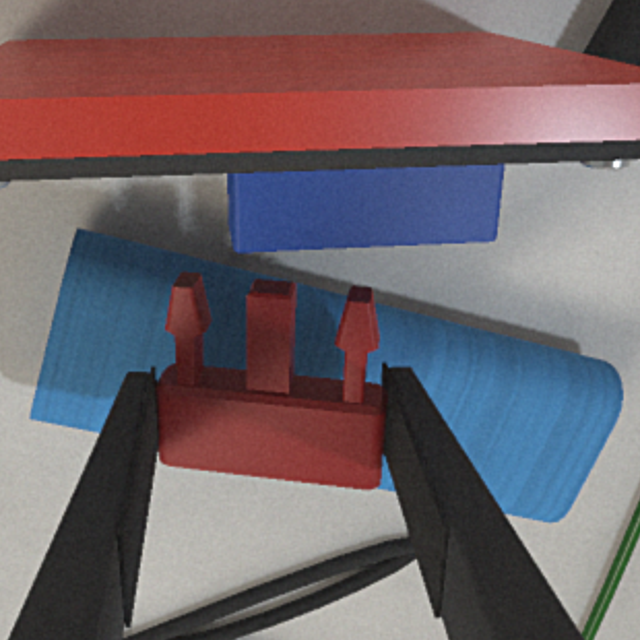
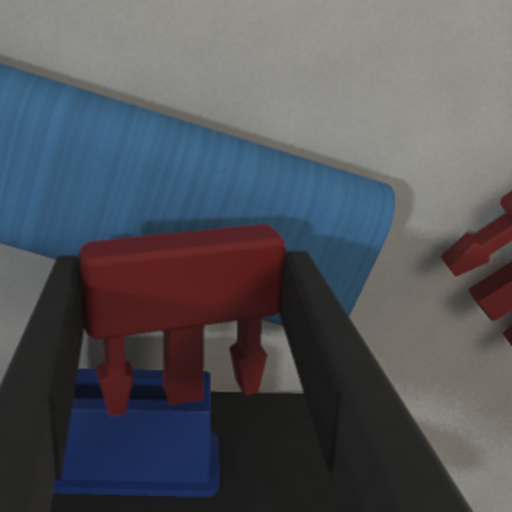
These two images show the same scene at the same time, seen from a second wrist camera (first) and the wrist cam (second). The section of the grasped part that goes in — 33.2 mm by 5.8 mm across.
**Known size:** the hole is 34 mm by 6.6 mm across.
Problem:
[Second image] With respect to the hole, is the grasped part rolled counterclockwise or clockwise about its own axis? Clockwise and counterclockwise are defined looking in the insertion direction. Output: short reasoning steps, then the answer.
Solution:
Across its leading end, its midline runs from [107, 406] to [254, 383]
Matched to the hole, that would run from [106, 393] to [259, 397]
So it's rolled about 16° counterclockwise
=> counterclockwise
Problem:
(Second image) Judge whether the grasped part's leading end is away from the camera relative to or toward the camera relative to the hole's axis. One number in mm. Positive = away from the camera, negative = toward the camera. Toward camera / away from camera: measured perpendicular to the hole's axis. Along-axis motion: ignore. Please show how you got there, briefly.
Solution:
The second image: leading end at [182, 395], hole at [113, 388]
The first image: leading end at [272, 286], hole at [358, 233]
Let g be the gap along the axis, d the offset away from the second image's camera, and s the offset to the right in the second image
s ≈ 14.1 mm
In the second image it looks -2.3 mm out along the axis: 0.78 g + 0.62 d - 0.04 s = -2.3
In the first image it looks 8.5 mm out along the axis: 0.94 g - 0.32 d + 0.05 s = 8.5
Solving: g = 5.1 mm, d = -9.3 mm
=> -9.3
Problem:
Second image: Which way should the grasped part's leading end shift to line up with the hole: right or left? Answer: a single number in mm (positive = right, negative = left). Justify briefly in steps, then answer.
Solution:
Leading end at [182, 395], hole at [113, 388]
Gap along the axis ≈ 5.1 mm
Pushed straight in, it lands at [182, 416]
Its miss has a component of 68.8 px right
Scale that way ≈ 4.89 px/mm
Offset = 68.8 / 4.89 = 14.1 mm
=> -14.1
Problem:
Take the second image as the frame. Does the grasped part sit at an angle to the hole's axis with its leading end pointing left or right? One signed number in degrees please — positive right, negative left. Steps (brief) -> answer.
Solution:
Leading end at [182, 395]
30 mm back along its center line: [183, 256]
If it were straight, that would be at [182, 259]
The difference has a component of 2.0 px right
At about 5.49 px/mm, that's 2.0 / 5.49 = 0.4 mm
Its back end leans asin(0.4 / 30) = 1° that way, so its leading end points left
=> -1
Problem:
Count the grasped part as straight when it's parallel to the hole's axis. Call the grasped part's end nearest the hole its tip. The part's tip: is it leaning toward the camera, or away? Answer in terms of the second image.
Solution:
toward
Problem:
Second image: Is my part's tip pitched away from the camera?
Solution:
No.
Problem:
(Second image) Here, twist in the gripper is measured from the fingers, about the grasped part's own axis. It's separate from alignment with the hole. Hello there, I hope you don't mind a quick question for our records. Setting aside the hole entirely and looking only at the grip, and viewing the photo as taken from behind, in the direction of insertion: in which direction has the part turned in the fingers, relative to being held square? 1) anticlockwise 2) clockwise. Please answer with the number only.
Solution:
1
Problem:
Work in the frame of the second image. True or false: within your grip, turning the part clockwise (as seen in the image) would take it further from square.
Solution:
False
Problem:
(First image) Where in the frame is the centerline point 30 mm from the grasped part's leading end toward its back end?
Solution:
[270, 449]
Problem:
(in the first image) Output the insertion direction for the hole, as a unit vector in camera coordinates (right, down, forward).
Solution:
[-0.01, -0.93, -0.37]
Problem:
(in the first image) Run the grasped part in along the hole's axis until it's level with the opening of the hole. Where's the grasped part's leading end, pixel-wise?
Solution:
[272, 255]
